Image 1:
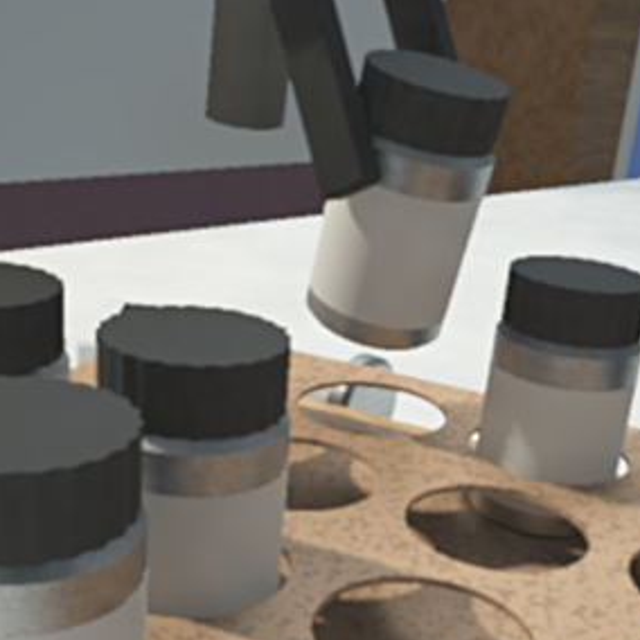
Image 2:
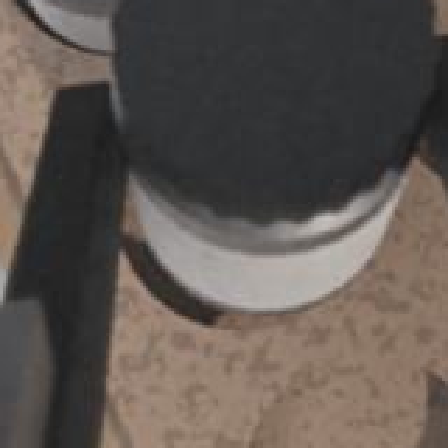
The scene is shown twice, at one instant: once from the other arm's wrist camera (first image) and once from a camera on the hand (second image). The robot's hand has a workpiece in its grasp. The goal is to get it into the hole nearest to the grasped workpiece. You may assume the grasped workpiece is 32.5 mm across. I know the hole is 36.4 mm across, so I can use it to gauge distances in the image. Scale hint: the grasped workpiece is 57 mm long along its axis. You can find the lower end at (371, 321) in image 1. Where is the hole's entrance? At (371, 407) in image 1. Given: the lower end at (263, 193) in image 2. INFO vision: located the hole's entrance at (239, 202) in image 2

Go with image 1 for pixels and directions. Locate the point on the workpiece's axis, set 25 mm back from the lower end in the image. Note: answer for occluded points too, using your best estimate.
(398, 220)
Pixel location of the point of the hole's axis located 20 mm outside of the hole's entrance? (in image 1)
(380, 328)
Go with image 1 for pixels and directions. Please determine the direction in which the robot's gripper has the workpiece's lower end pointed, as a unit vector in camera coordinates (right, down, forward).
[-0.22, 0.82, 0.53]
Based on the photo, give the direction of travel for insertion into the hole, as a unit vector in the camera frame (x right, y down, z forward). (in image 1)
[-0.09, 0.91, 0.41]
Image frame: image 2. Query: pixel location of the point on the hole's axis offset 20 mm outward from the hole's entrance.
(240, 194)
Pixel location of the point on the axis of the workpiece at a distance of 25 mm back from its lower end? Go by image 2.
(267, 136)
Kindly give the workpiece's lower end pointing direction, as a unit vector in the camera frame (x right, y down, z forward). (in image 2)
[-0.02, 0.39, 0.92]
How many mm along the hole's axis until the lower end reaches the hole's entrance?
22.2 mm
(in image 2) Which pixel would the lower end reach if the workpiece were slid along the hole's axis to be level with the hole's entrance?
(259, 203)
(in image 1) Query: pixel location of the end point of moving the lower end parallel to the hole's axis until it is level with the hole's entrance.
(362, 409)
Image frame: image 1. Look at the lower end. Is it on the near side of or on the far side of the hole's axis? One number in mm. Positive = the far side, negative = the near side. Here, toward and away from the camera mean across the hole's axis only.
-2.1
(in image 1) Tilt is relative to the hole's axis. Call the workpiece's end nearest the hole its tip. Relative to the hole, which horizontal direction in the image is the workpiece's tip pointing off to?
Left
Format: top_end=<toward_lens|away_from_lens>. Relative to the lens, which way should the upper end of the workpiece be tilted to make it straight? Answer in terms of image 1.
top_end=away_from_lens
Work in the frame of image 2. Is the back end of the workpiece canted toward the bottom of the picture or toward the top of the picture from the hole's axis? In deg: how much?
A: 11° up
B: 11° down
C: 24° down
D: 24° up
A
